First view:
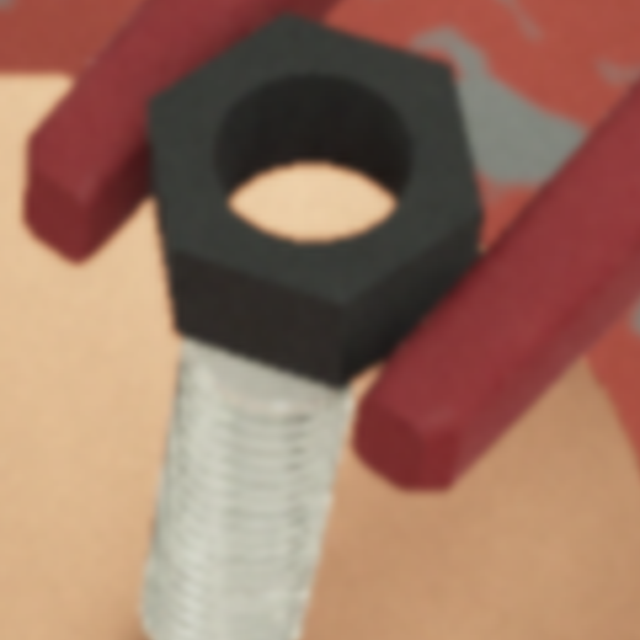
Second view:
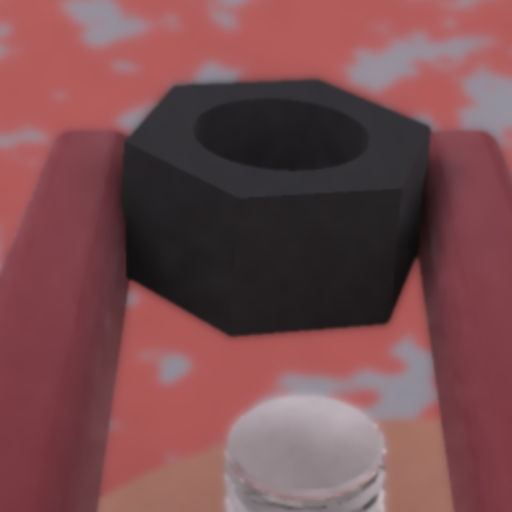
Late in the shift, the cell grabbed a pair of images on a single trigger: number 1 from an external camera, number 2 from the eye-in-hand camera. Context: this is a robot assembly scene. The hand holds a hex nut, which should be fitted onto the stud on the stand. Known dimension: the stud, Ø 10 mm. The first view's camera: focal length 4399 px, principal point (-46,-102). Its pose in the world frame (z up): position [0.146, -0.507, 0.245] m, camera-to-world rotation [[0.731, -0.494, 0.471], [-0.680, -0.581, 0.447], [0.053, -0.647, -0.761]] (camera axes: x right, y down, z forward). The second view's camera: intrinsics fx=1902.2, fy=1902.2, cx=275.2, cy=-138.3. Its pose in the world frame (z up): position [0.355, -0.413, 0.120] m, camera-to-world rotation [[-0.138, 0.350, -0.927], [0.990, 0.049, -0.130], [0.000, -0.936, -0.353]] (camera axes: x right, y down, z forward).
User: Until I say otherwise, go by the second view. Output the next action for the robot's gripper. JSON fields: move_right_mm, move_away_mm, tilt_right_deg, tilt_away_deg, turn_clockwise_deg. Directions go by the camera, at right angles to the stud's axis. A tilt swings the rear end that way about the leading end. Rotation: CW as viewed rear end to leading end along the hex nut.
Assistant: {"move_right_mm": 2.0, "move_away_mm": -1.4, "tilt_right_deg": -4, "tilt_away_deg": -5, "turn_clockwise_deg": 0}
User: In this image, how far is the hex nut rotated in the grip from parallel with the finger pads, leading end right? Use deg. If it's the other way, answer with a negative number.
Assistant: -4
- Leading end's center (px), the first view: (312,247)
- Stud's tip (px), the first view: (273,333)
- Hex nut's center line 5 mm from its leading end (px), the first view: (312,193)
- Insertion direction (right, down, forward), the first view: [-0.05, 0.65, 0.76]
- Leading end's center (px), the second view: (271,266)
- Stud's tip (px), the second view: (305,440)
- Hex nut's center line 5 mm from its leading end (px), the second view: (277,188)
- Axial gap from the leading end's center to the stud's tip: 11.3 mm
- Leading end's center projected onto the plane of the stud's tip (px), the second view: (271,425)
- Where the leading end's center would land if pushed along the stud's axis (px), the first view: (288,369)
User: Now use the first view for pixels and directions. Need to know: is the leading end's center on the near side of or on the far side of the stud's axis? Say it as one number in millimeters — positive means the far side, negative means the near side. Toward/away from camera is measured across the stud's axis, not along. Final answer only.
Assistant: -2.2
